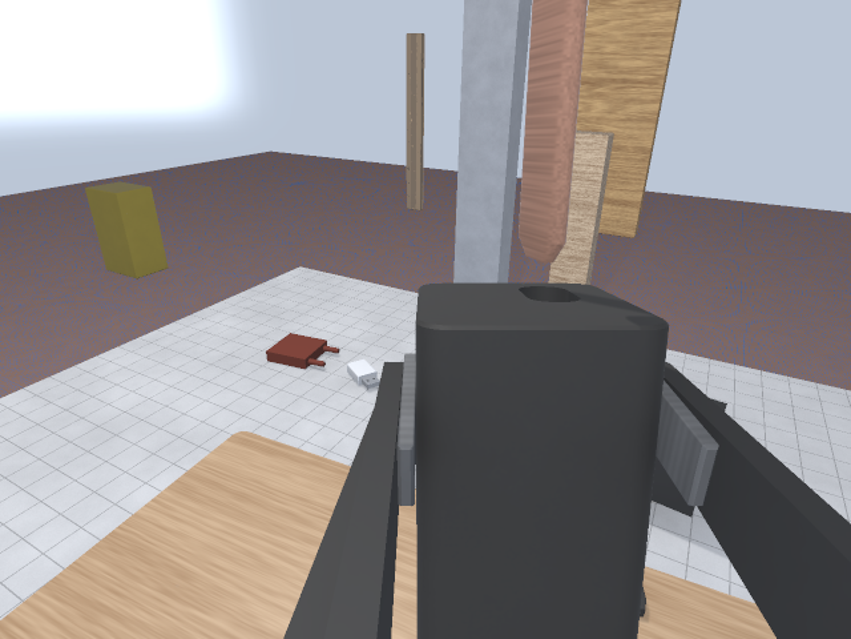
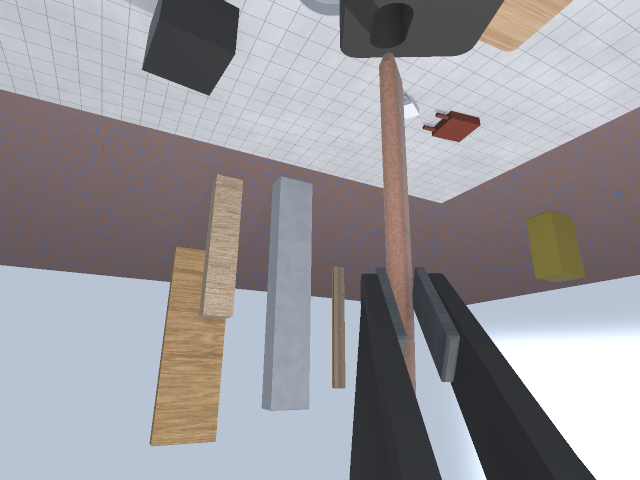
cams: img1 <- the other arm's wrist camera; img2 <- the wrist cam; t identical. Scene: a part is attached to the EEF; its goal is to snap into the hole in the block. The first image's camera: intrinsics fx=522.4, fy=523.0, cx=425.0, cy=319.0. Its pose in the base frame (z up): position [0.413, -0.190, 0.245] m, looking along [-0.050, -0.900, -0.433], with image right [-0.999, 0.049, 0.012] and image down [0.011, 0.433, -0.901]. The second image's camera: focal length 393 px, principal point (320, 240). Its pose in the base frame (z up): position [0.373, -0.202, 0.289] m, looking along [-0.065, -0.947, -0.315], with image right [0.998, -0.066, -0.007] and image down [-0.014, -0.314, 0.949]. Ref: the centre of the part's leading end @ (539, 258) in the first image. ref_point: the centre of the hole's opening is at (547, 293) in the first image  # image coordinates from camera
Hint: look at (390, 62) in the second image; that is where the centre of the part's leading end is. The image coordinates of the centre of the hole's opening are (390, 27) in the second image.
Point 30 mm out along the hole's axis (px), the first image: (556, 125)
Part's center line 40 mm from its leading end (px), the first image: (556, 29)
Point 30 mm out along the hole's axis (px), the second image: (393, 144)
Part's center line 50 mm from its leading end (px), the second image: (398, 249)
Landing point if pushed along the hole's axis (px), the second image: (390, 40)
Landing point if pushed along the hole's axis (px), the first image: (538, 289)
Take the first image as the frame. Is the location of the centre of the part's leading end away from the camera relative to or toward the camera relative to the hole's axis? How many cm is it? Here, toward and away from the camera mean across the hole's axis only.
Away, 0.50 cm
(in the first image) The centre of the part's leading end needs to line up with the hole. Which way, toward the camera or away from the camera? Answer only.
Toward
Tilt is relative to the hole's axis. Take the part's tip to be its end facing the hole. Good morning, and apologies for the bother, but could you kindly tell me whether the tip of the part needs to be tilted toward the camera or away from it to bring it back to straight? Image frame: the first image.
Toward
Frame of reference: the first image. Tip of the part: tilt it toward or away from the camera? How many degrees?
Toward, 6.4°
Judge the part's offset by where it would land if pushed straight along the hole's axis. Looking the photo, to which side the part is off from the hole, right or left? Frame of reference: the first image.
Left
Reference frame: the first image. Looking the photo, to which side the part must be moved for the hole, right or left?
Right
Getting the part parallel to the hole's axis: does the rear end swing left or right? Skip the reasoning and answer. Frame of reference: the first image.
Left
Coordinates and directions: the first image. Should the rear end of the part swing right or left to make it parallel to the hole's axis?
Left
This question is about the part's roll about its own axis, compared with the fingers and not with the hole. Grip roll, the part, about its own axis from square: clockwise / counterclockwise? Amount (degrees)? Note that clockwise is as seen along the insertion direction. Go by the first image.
Counterclockwise, 21.1 degrees
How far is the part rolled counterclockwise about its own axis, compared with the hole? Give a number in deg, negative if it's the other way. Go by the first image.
21.1
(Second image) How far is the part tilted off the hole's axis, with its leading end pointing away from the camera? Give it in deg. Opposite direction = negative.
6.5
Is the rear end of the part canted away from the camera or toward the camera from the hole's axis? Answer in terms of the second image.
Toward
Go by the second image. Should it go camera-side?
Yes.
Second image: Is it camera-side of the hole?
No.
